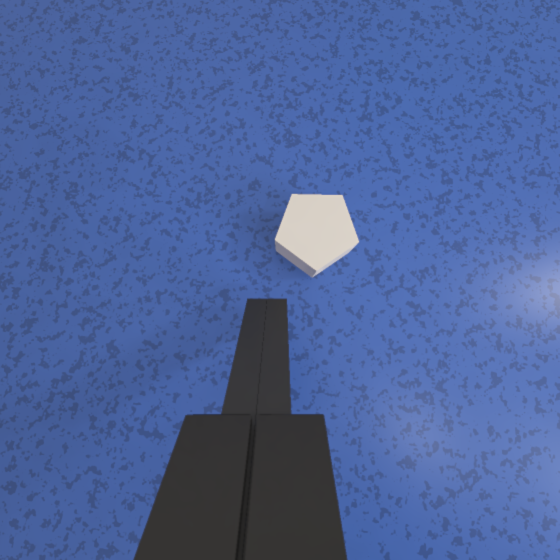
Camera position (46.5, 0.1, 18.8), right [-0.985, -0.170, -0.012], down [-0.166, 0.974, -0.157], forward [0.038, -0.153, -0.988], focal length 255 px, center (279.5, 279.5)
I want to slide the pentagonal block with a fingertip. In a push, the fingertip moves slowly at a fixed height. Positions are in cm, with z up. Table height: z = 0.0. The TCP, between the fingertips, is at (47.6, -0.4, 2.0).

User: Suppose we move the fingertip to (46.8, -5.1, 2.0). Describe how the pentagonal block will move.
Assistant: It slides, and turns clockwise by about 5° (seen from above).

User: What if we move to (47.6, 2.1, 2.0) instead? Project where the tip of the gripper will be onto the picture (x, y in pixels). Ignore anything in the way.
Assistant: (260, 348)

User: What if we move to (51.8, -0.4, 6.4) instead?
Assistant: (179, 291)

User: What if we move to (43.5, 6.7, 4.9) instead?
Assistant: (320, 463)

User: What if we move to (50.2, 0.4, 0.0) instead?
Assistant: (233, 316)
